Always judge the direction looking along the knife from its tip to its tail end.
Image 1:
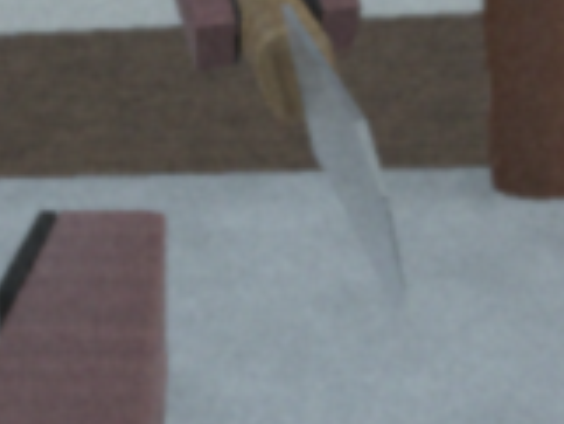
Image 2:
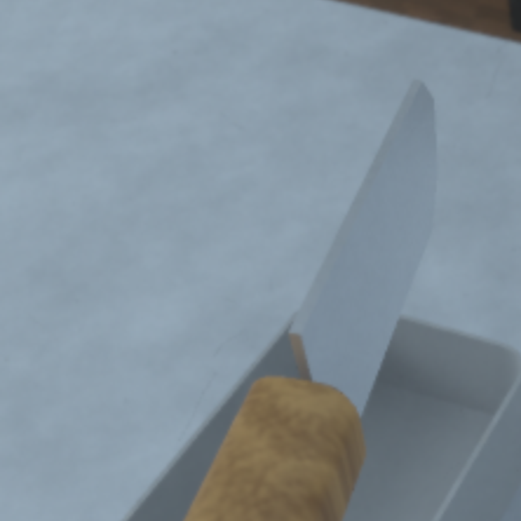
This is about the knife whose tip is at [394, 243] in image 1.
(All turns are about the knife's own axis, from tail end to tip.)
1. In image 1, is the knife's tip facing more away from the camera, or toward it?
Toward
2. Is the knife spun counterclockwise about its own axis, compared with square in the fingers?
Yes
